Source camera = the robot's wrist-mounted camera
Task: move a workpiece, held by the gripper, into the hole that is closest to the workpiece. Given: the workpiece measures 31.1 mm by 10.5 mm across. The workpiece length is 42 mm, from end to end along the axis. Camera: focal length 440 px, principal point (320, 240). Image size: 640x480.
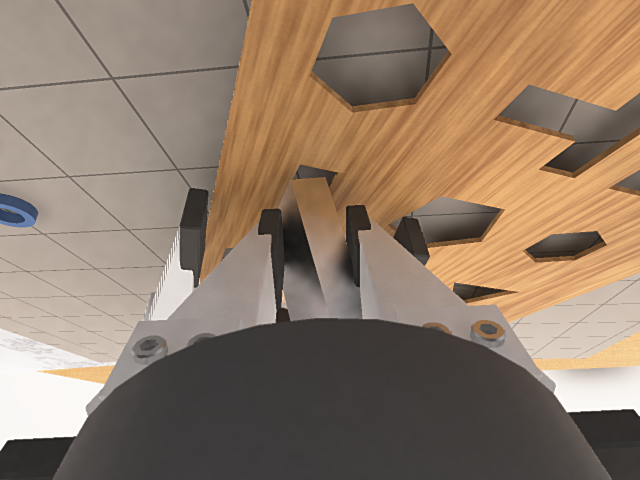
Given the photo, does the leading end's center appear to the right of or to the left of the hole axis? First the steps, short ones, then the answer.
Leading end at (294, 205), hole at (303, 199)
Gap along the axis ≈ 3.2 mm
Pushed straight in, it lands at (294, 196)
Its miss has a component of 9.2 px to the left
Scale that way ≈ 3.21 px/mm
Offset = 9.2 / 3.21 = 2.9 mm
Answer: Left
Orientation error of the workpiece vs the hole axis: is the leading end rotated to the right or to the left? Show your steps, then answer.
Leading end at (294, 205)
30 mm back along its center line: (320, 297)
If it were straight, that would be at (289, 298)
The difference has a component of 31.1 px to the right
At about 3.57 px/mm, that's 31.1 / 3.57 = 8.7 mm
Its rear end leans asin(8.7 / 30) = 17° that way, so its leading end points to the left
Answer: Left
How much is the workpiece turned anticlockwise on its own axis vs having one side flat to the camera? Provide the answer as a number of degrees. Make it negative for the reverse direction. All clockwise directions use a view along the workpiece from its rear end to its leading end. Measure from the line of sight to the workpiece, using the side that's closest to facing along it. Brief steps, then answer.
Across its leading end, its midline runs from (277, 207) to (309, 204)
Square to the camera, that would run from (277, 210) to (310, 200)
So it's rolled about 22° clockwise
Answer: -22
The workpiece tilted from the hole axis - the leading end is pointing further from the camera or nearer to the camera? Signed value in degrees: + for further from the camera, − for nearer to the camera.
-4
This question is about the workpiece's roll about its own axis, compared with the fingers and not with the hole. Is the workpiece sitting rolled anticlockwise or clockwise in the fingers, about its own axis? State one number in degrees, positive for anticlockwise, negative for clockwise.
-18
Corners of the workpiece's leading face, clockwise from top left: (290, 179), (325, 176), (297, 226), (267, 230)
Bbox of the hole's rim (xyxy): [274, 167, 338, 225]
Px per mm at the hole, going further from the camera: 1.7
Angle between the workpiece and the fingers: 43 degrees
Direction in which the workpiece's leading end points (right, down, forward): [-0.27, -0.90, 0.36]
